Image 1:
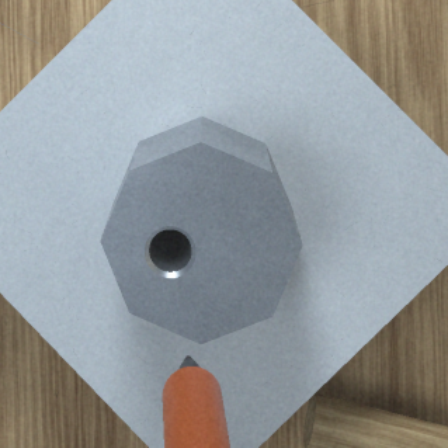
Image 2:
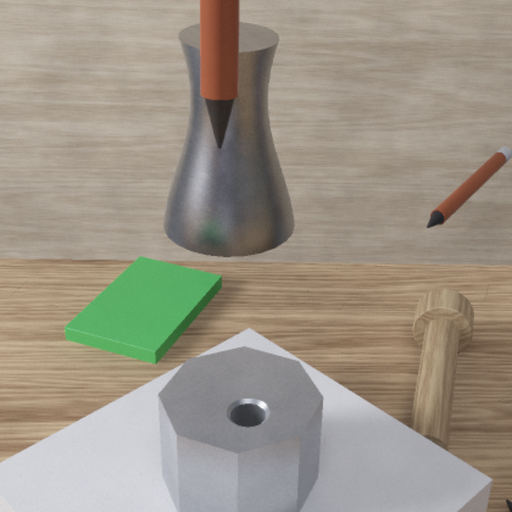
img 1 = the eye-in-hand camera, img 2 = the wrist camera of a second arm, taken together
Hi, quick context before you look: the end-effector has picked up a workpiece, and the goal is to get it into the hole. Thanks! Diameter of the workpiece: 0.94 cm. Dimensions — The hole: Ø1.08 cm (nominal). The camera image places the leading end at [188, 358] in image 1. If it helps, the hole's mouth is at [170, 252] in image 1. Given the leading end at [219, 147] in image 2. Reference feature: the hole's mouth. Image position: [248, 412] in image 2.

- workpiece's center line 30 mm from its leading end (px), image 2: [219, 30]
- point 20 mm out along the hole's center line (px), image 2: [248, 359]

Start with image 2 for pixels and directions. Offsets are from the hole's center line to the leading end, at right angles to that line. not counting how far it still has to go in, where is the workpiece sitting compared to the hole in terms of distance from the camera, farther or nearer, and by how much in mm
farther, 6.6 mm

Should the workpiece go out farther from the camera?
No

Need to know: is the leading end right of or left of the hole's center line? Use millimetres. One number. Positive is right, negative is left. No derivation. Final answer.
-8.0
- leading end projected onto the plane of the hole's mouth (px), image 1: [195, 219]
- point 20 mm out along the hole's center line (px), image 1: [166, 279]
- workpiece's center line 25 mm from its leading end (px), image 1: [195, 429]
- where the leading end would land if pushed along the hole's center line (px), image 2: [221, 398]

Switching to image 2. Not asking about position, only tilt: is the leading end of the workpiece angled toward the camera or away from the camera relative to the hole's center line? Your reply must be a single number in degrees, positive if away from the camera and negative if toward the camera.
-4
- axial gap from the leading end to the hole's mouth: 83.0 mm
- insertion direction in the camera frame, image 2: [-0.06, 0.85, 0.52]

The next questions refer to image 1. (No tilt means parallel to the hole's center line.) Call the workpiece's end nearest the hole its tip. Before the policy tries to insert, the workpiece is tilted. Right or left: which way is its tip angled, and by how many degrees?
Left, 4 degrees

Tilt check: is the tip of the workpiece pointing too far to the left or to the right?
left
